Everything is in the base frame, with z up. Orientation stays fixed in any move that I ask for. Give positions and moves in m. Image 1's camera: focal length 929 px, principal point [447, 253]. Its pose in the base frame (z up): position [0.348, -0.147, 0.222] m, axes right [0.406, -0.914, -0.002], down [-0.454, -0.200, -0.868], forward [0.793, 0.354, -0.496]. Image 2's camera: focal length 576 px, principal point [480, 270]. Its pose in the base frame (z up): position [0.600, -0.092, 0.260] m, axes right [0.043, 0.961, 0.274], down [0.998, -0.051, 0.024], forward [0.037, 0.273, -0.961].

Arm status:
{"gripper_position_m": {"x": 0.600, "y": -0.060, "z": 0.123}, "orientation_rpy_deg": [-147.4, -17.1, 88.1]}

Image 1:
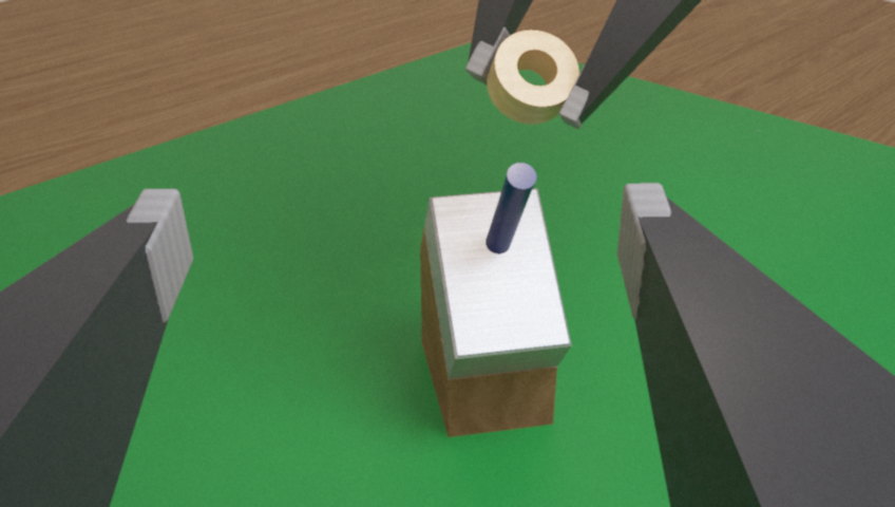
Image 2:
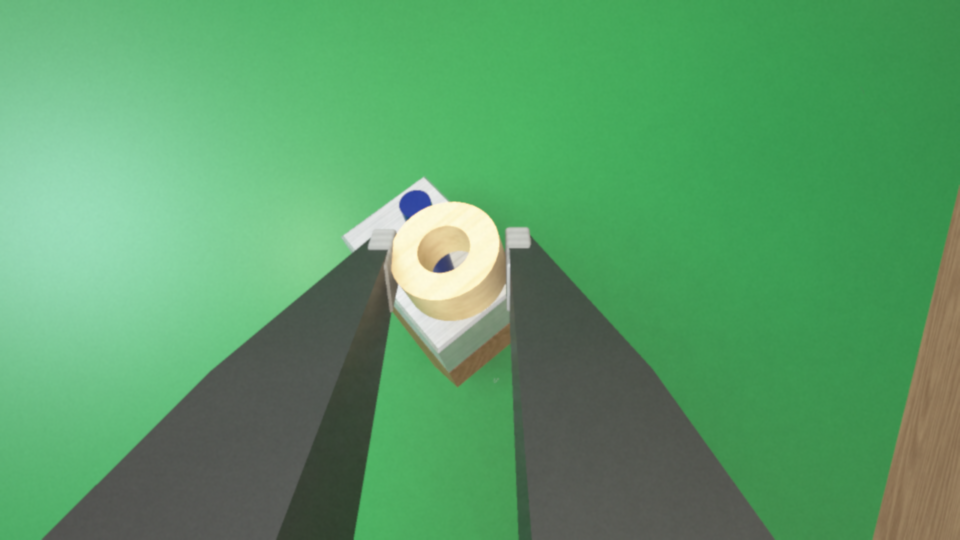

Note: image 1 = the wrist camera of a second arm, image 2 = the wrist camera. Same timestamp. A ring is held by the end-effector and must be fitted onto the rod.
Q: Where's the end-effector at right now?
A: {"x": 0.600, "y": -0.060, "z": 0.123}
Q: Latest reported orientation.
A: [-147.4, -17.1, 88.1]
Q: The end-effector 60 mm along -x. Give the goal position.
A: {"x": 0.540, "y": -0.060, "z": 0.123}
